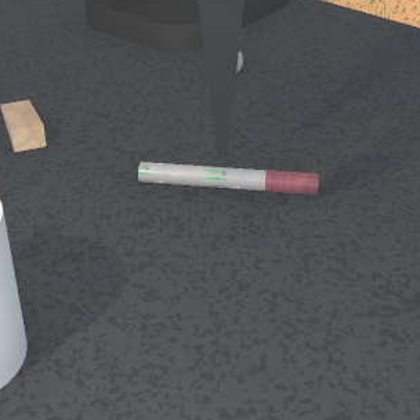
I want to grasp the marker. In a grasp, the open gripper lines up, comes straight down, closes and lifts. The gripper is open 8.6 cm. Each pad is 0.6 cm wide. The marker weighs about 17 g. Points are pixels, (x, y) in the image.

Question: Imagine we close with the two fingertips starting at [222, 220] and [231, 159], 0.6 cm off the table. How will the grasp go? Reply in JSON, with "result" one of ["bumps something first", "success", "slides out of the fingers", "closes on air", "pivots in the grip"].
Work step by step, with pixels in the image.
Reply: Way in: clear.
The fingers overlap it by 1.1 cm from their tips.
Width at the pads: 1.5 cm
Once gripped, the pads press on it head-on.
Weight: about 17 g
Center of mass: [227, 178], 0.1 cm horizontally from the middle of where it's gripped
The pads can hold that.
Answer: {"result": "success"}
